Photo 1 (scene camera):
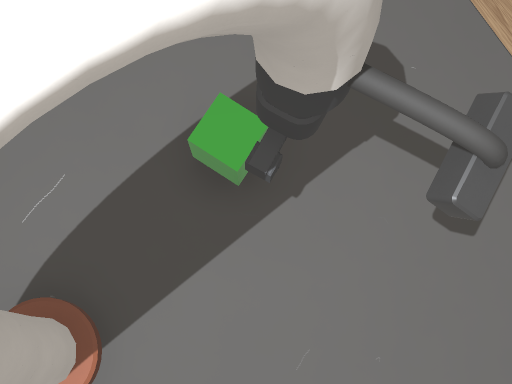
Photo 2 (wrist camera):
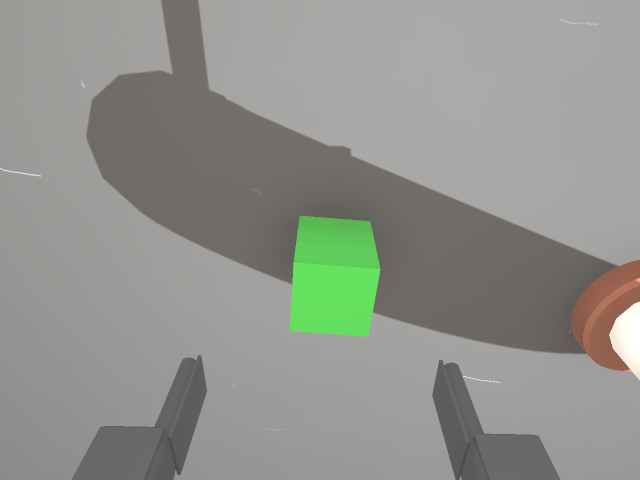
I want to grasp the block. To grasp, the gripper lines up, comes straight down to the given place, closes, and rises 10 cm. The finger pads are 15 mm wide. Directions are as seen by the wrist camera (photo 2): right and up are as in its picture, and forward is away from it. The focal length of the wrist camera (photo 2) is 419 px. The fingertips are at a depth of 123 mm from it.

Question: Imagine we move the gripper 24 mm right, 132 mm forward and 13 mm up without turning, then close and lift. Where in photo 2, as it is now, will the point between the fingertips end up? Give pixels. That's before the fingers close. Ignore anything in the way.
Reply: (358, 283)

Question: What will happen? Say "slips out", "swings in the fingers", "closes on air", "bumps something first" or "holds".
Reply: bumps something first
